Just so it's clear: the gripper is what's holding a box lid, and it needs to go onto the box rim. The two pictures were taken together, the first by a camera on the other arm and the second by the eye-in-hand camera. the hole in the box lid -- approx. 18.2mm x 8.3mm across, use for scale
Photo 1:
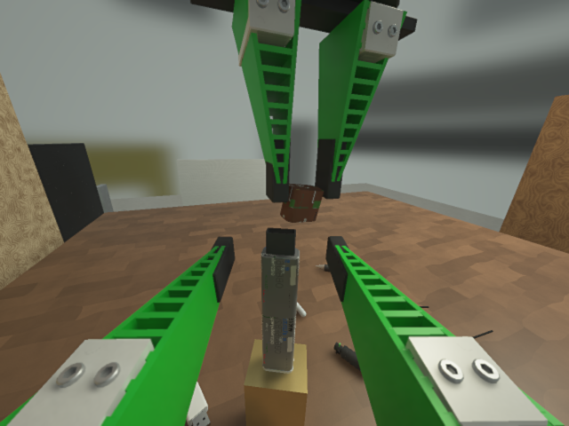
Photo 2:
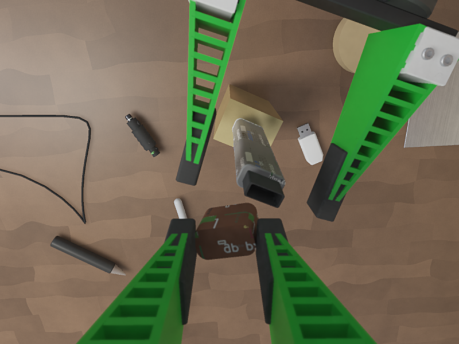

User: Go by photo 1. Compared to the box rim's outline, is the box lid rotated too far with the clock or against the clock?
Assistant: against
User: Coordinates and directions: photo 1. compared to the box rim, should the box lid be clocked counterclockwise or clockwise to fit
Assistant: clockwise
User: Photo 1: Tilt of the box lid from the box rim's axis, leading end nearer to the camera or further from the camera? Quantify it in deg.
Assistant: 0°
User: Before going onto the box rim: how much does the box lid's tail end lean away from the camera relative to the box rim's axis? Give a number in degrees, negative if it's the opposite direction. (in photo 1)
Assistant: 0
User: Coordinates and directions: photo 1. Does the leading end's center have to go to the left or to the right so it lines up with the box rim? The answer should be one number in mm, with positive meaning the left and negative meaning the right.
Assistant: 9.8
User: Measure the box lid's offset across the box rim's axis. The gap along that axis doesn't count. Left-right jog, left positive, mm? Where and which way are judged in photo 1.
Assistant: 9.8 mm
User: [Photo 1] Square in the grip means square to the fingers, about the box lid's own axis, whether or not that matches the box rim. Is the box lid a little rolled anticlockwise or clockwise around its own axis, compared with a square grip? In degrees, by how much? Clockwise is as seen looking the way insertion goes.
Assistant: 13° anticlockwise
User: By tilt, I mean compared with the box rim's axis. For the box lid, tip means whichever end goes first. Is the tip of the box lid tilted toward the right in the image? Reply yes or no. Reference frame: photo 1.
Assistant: no
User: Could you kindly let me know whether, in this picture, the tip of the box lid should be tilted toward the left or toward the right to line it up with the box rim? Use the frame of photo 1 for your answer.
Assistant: The tip should be tilted toward the right.
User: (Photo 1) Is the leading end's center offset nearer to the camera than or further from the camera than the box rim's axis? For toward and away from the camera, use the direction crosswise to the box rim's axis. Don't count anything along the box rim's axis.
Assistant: Further
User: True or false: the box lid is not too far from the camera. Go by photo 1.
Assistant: False
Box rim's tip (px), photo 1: [281, 230]
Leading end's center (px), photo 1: [298, 217]
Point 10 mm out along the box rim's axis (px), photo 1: [281, 214]
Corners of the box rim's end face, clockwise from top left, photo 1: [267, 227], [296, 229], [295, 234], [265, 232]
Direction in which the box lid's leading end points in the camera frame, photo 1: [-0.20, 0.92, 0.32]
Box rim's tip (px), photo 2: [264, 195]
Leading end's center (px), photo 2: [231, 218]
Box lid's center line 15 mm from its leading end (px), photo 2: [226, 235]
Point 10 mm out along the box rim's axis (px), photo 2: [267, 206]
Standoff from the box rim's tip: 3.0 mm
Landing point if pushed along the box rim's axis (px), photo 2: [231, 215]
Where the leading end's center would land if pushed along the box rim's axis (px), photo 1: [297, 222]
